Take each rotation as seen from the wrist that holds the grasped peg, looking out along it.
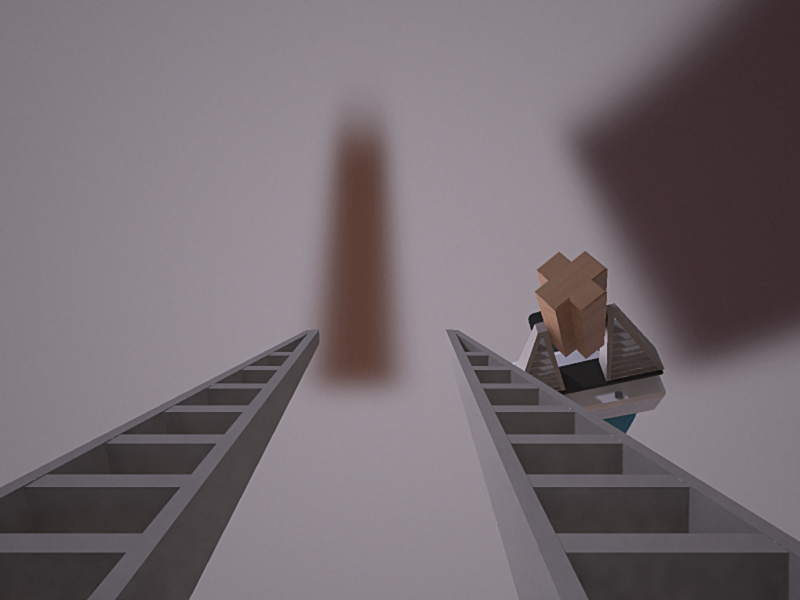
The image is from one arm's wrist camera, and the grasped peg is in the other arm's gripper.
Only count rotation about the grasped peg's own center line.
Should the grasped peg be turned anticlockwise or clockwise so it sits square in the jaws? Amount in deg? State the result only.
26 deg anticlockwise
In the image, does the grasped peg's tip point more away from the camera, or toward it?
Toward
